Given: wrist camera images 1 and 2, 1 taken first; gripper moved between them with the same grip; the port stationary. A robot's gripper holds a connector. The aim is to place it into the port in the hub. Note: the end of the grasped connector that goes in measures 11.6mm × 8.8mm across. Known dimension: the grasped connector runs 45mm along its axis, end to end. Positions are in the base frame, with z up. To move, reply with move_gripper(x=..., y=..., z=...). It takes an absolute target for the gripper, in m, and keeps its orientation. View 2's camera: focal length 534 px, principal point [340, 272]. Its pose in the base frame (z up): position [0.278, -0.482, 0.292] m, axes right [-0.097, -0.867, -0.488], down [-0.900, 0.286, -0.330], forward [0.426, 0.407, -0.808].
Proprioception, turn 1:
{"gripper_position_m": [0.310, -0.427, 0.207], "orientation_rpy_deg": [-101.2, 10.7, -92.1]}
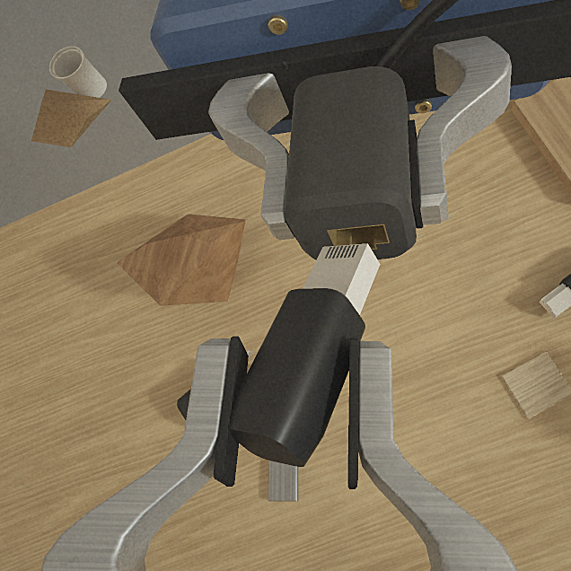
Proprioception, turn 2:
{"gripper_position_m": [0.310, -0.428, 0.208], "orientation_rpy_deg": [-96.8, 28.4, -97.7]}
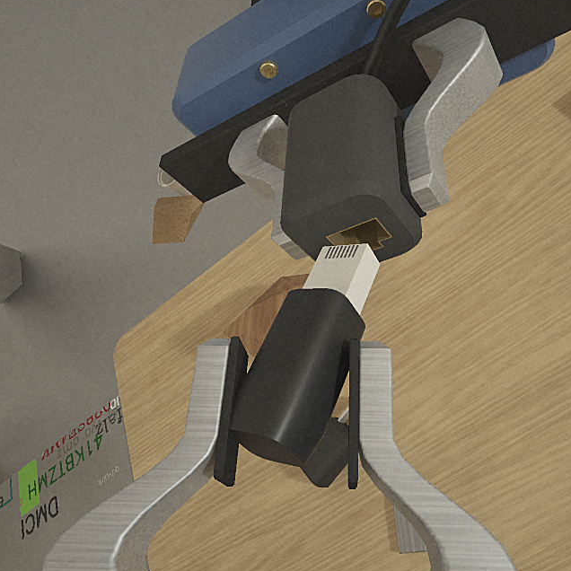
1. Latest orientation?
[-96.8, 28.4, -97.7]
